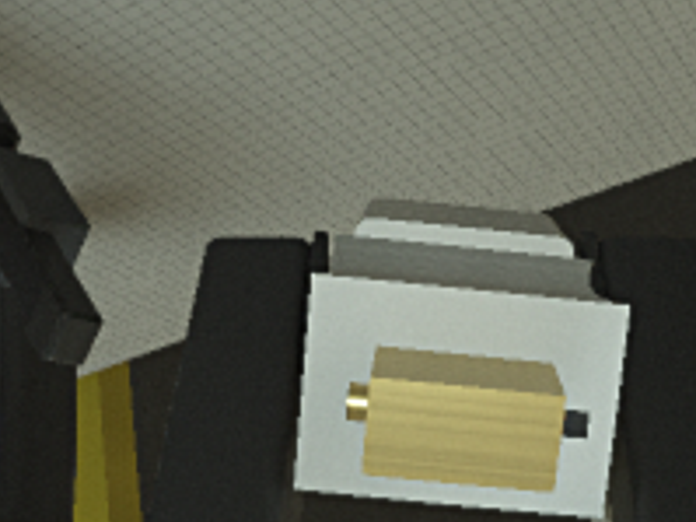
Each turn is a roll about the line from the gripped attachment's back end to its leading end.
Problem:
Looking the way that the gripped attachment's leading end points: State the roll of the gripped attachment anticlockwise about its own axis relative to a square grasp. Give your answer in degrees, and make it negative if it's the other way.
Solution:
-6
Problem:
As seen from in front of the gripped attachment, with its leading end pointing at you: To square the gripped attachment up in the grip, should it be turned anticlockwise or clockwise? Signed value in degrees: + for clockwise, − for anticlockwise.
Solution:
6
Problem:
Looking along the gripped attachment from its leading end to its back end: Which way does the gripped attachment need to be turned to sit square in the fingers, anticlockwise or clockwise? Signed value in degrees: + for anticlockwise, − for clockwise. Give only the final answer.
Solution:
-6
